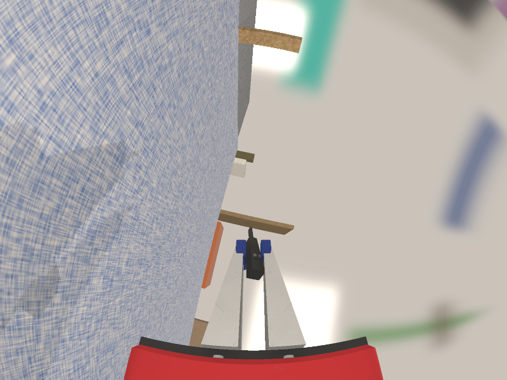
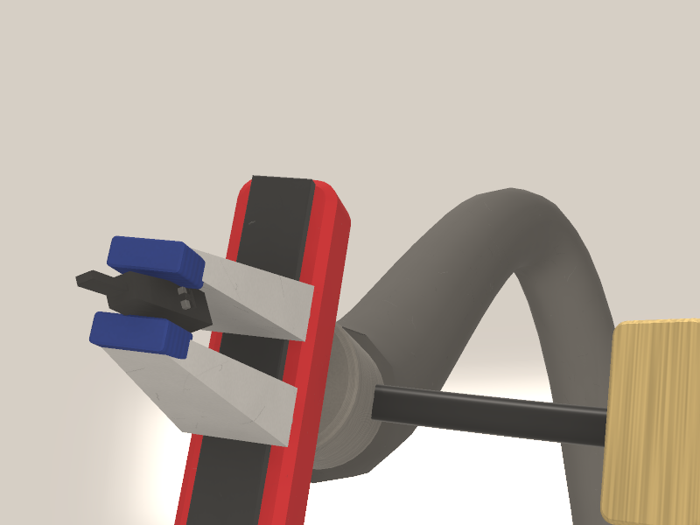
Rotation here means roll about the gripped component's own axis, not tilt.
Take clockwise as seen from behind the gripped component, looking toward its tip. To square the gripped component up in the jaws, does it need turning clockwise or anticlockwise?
Anticlockwise
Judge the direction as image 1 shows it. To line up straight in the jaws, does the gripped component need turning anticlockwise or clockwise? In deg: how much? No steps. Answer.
25 degrees anticlockwise
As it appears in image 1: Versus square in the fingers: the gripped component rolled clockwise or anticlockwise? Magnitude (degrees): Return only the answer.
25 degrees clockwise
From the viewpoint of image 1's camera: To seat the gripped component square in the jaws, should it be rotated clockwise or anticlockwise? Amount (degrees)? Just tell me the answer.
25 degrees anticlockwise
